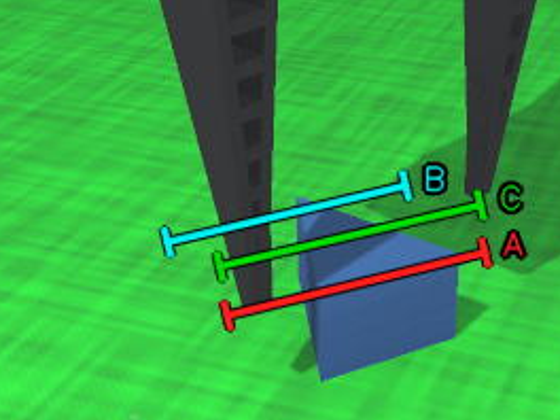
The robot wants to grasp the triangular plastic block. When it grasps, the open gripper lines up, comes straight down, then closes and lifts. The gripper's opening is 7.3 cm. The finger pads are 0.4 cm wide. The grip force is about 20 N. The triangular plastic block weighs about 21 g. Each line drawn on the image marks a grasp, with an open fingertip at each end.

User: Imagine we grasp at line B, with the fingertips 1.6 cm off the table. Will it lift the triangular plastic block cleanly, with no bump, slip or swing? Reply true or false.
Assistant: false
